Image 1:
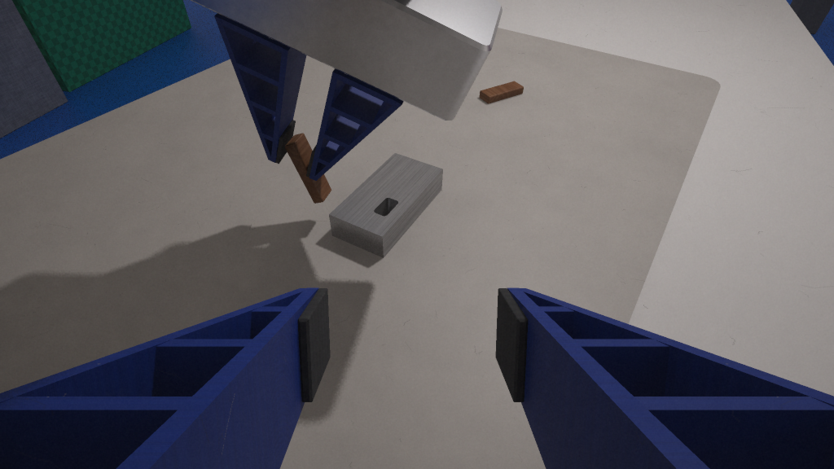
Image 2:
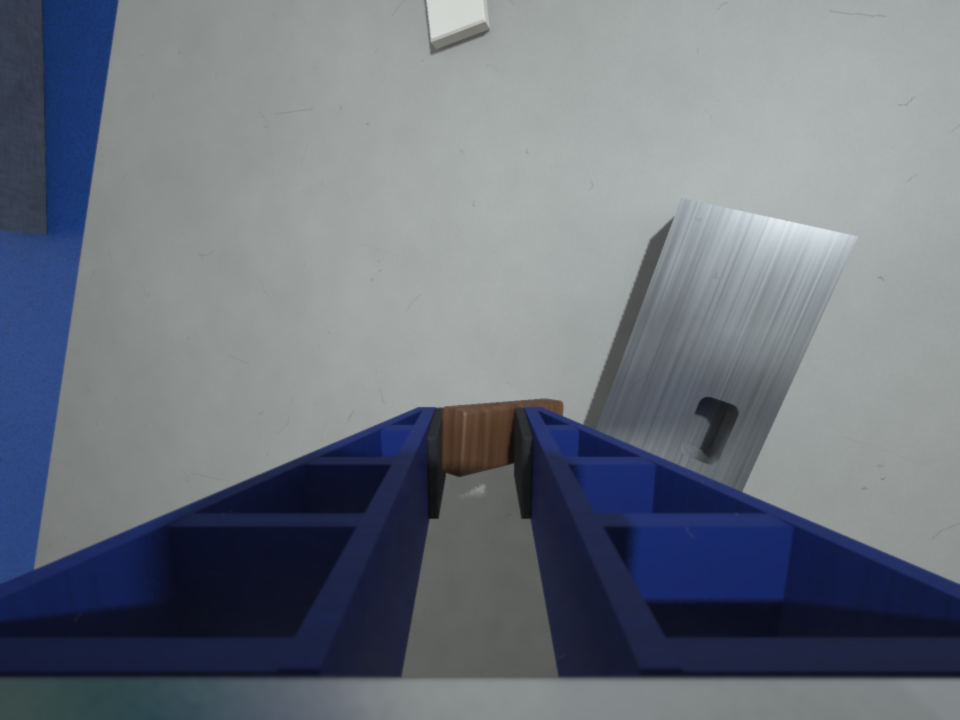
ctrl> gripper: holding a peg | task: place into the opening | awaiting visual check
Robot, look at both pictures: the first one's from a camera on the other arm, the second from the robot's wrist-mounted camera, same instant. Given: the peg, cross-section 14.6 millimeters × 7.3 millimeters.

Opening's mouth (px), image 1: (386, 206)
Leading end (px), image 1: (323, 196)
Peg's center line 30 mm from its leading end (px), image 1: (301, 154)
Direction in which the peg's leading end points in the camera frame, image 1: [0.32, 0.78, 0.53]
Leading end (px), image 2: (551, 425)
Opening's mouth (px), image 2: (709, 430)
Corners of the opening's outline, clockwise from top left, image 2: (702, 394), (741, 407), (715, 467), (678, 452)
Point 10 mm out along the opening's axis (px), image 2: (714, 440)
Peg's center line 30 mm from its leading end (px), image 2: (481, 436)
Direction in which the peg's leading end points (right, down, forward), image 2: [0.66, 0.02, 0.75]
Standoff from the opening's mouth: 2 mm
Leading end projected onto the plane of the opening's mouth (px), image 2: (552, 423)
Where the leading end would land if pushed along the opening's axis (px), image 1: (323, 199)
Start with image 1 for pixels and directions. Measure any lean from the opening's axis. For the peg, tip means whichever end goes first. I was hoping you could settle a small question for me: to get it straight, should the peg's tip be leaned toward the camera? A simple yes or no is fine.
No
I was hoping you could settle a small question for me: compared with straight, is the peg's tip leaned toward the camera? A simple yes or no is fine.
Yes
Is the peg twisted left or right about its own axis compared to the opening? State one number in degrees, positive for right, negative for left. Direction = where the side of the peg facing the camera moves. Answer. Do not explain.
17
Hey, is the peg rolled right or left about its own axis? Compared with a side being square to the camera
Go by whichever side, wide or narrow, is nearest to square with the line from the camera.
Left
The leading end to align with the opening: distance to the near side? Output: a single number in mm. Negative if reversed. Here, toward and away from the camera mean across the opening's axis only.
13
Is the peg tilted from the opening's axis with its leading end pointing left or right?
Right
